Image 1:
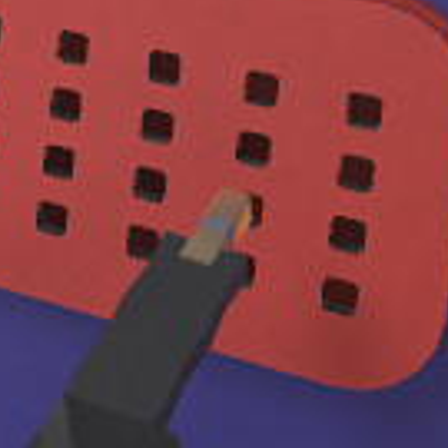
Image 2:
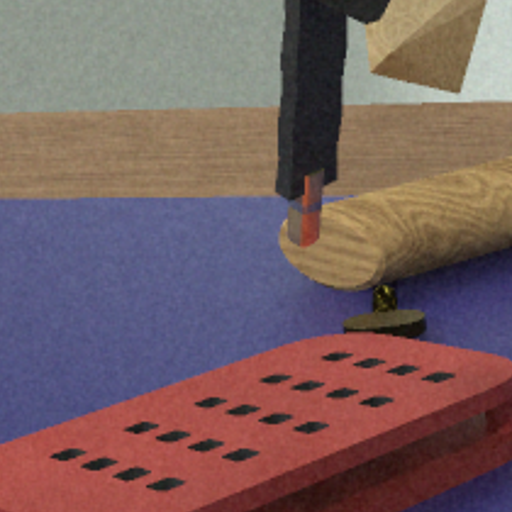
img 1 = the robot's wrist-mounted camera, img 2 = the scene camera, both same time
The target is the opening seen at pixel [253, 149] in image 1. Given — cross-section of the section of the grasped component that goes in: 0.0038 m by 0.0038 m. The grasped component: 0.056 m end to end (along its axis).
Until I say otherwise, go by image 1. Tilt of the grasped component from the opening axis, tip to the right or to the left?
right

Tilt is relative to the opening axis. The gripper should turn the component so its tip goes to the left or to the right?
So the tip goes to the left.

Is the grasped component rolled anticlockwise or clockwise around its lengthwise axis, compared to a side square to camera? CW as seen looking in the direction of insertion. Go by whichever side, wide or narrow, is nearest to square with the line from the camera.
anticlockwise

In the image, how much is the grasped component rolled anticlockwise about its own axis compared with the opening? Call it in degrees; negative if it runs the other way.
1

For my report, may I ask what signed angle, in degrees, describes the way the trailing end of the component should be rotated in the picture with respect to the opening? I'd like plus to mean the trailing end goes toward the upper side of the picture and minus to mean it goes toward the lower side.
+23°

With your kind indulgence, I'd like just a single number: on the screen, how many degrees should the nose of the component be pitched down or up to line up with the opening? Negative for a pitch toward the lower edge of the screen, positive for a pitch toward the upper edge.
-23°
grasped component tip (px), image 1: x=237, y=201
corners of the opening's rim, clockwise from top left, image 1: x=238, y=128, x=272, y=136, x=268, y=170, x=234, y=162
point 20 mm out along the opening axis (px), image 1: x=214, y=191
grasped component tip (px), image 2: x=303, y=240
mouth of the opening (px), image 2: x=307, y=386
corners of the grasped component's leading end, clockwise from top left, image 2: x=288, y=239, x=303, y=231, x=317, y=241, x=302, y=248
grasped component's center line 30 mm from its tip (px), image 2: x=314, y=50
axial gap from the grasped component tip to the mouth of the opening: 2.1 cm
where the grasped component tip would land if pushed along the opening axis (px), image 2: x=322, y=380
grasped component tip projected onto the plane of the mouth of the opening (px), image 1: x=276, y=155
